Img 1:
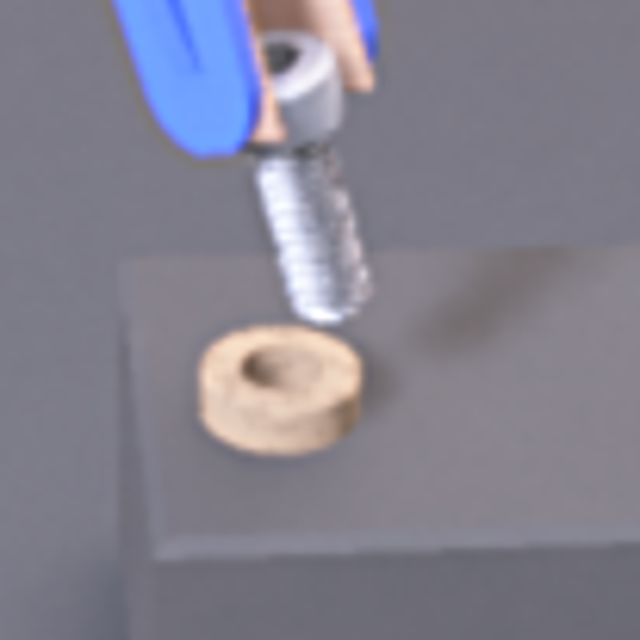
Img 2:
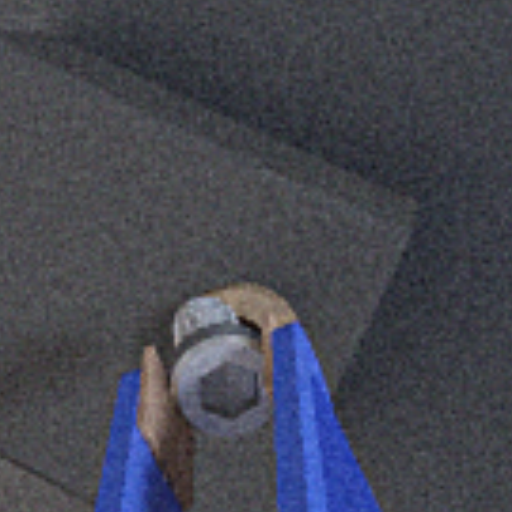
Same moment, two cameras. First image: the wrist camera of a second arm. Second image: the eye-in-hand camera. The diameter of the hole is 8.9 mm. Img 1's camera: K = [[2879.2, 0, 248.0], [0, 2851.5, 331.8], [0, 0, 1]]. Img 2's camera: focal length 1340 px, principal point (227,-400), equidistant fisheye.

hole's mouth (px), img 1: (281,367)
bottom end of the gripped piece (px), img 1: (331,298)
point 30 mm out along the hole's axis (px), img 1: (291,110)
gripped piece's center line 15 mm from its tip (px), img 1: (299,178)
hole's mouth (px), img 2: (235,347)
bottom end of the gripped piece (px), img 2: (204,324)
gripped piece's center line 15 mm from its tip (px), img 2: (216,356)
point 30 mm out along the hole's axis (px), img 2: (195,401)
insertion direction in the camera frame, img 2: [0.15, 0.33, 0.93]
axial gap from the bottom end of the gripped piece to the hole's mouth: 10.5 mm
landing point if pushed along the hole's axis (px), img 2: (217,309)
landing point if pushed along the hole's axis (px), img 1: (327,385)
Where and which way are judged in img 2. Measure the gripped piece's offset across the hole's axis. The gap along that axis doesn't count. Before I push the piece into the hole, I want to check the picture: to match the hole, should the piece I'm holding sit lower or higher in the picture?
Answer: lower
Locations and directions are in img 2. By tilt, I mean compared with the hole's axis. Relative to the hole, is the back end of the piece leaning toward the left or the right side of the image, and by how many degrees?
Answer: Toward the right side, 15 degrees
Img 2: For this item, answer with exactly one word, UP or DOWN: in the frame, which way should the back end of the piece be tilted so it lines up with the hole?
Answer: UP
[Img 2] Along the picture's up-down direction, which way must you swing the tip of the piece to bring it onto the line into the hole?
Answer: Downward
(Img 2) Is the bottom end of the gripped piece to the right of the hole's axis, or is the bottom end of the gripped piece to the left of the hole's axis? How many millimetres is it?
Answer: left, 2.3 mm
